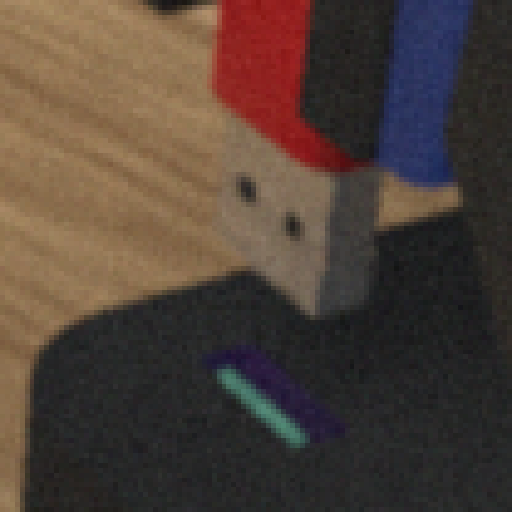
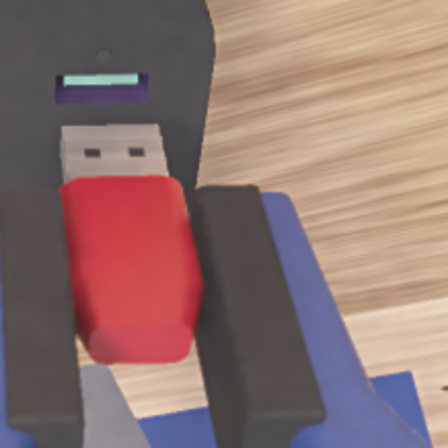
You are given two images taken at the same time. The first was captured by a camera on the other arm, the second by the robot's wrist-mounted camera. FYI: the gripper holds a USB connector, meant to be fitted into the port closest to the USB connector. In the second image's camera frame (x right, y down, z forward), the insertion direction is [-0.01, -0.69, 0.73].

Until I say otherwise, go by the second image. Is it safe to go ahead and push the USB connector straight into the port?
Yes. It's lined up and straight, so guide it straight in.
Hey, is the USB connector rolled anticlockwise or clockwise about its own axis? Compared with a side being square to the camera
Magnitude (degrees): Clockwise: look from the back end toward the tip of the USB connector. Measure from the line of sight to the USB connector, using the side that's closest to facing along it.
clockwise, 10.3°
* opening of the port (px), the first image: [273, 394]
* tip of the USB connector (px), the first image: [288, 269]
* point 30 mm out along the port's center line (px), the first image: [317, 25]
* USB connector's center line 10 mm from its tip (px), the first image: [303, 146]
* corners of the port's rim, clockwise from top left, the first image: [196, 358], [249, 342], [352, 431], [297, 449]
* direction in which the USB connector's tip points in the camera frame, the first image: [0.00, 0.87, 0.50]
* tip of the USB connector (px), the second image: [108, 138]
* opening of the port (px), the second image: [101, 89]
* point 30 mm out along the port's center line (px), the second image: [125, 243]
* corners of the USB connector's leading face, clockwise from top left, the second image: [61, 125], [158, 123], [155, 152], [60, 154]
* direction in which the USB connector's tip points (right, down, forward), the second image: [-0.01, -0.69, 0.73]
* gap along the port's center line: 10.6 mm
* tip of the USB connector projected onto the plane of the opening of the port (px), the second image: [101, 89]
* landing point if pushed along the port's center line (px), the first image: [273, 394]
